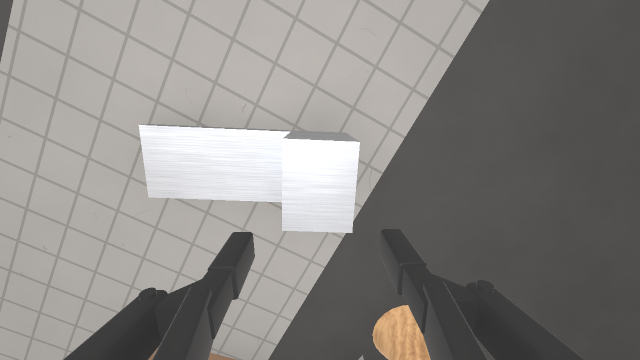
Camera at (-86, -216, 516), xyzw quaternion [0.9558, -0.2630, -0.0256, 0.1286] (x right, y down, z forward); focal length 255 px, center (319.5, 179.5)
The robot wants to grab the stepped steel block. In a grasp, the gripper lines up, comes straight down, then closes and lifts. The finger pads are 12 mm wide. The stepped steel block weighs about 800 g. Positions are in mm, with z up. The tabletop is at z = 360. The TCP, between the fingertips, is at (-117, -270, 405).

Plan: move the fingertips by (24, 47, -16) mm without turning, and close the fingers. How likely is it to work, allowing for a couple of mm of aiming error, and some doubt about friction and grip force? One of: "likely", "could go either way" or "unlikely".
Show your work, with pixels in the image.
Open fingertips: (248, 132) and (372, 130)
Their height above the table: 29 mm
Way in: clear.
The fingers overlap it by 19 mm from their tips.
Width at the pads: 32 mm
Once gripped, the pads press on it head-on.
Weight: about 800 g
Center of mass: (281, 170), 29 mm horizontally from the middle of where it's gripped
The pads can hold that.
Answer: likely
